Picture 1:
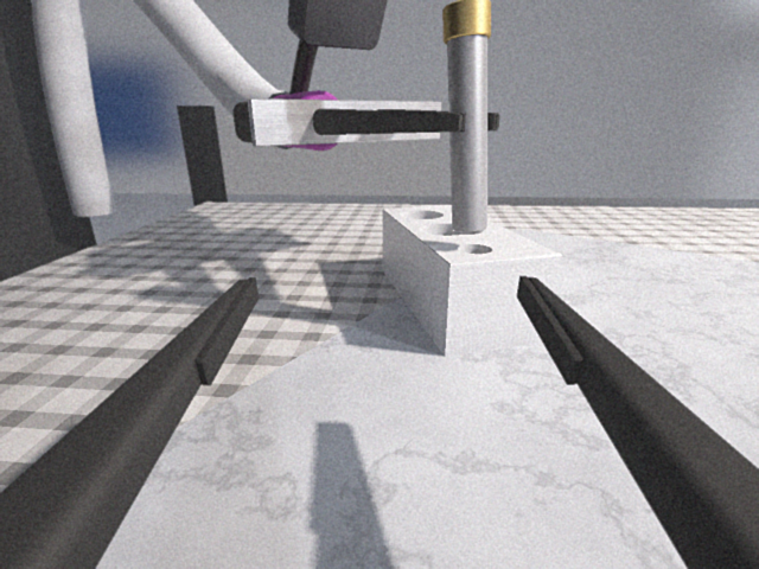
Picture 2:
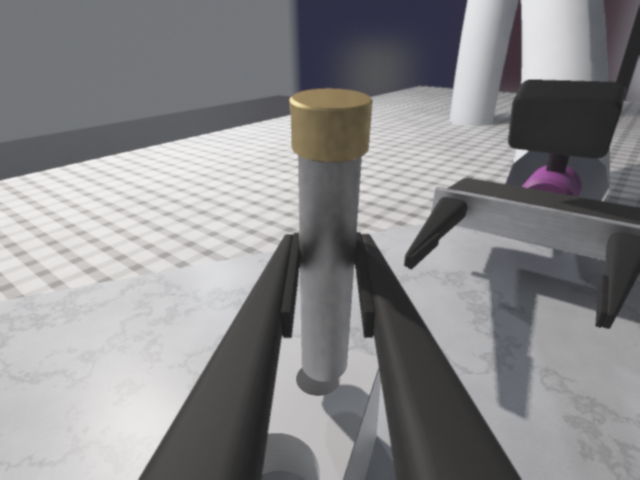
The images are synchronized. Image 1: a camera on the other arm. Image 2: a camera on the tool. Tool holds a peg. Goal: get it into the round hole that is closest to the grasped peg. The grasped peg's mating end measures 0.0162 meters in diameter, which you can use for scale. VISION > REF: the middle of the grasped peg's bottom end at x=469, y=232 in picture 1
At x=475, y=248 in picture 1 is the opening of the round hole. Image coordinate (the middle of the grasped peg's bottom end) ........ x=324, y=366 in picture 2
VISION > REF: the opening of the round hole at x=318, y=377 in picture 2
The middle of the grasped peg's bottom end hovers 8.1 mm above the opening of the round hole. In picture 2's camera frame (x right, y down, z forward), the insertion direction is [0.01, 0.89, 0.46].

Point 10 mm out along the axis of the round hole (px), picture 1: x=476, y=228
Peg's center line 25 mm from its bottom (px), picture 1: x=468, y=177
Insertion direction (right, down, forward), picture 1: [0.01, 0.93, 0.37]
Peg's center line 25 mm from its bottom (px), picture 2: x=325, y=314
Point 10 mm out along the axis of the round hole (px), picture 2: x=317, y=357
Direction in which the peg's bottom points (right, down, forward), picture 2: [-0.01, 0.84, 0.54]
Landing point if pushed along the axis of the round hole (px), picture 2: x=324, y=382
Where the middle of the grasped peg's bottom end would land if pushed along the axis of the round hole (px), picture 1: x=468, y=248

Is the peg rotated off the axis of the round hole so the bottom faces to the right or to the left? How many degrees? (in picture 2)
1.4° left

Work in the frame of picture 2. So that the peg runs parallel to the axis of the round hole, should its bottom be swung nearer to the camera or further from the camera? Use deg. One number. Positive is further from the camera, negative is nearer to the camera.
-5.4

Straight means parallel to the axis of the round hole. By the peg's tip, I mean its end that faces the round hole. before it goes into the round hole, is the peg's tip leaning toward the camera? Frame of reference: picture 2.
no

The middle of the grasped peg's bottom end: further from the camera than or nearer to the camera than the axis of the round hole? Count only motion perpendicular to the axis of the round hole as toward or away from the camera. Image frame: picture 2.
Nearer

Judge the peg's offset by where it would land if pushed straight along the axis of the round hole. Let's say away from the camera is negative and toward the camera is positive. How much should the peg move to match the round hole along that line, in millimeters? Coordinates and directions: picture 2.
-2.3 mm
